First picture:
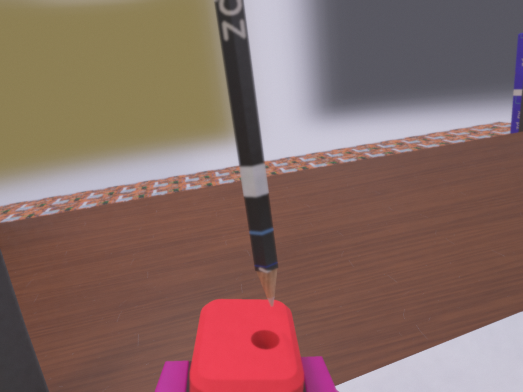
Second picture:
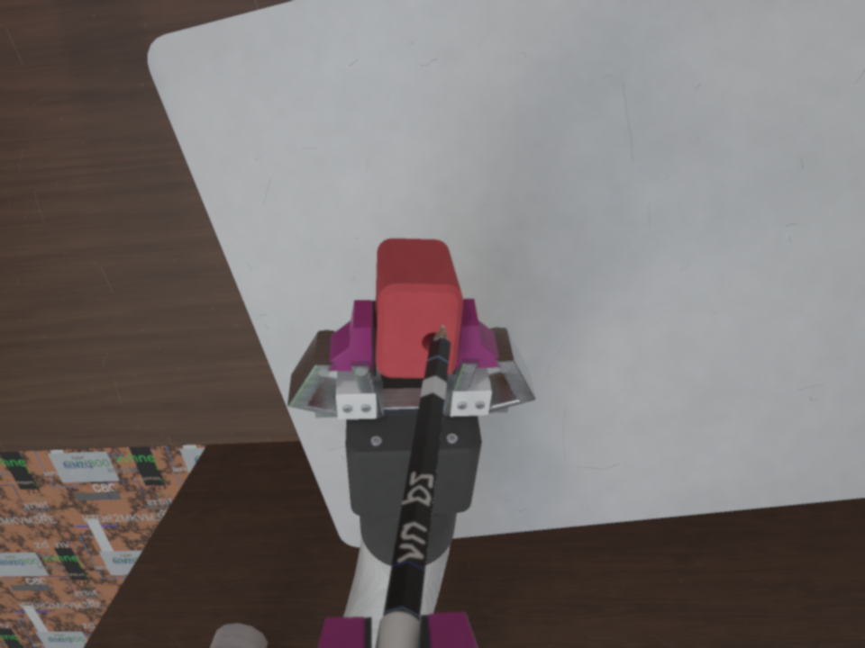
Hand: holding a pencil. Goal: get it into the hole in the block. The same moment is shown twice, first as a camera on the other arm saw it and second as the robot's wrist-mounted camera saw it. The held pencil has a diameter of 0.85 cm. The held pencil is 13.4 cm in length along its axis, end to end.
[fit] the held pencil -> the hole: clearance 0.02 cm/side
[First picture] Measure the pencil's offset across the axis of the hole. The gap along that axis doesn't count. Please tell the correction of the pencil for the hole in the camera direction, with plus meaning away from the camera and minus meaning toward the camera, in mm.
-10.5 mm
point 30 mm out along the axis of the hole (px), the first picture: [270, 250]
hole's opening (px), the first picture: [265, 339]
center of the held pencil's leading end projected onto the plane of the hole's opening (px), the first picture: [271, 318]
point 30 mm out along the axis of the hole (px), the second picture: [441, 387]
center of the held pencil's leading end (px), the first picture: [271, 305]
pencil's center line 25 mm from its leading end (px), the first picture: [262, 236]
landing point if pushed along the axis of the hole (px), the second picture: [441, 319]
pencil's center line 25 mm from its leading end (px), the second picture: [438, 362]
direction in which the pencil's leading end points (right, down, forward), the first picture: [0.13, 0.94, 0.30]
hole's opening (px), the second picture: [433, 342]
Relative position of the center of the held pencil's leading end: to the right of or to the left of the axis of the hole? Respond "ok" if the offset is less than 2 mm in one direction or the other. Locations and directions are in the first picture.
ok
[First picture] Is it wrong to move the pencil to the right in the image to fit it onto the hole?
Yes
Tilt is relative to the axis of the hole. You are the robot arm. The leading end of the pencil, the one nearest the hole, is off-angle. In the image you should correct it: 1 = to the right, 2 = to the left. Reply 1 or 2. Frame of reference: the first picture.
2
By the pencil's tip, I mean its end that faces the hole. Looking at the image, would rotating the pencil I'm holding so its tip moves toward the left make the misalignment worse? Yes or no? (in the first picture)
No
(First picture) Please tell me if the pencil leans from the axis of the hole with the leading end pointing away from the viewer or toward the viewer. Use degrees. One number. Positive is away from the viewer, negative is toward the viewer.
+1
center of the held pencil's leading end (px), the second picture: [443, 325]
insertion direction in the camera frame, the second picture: [-0.09, -0.50, 0.86]
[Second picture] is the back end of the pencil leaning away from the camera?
no
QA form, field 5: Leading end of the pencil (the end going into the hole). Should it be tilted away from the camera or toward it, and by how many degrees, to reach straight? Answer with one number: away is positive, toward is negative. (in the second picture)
-3°
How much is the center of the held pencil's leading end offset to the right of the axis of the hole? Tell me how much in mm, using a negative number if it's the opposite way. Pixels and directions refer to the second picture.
+4.9
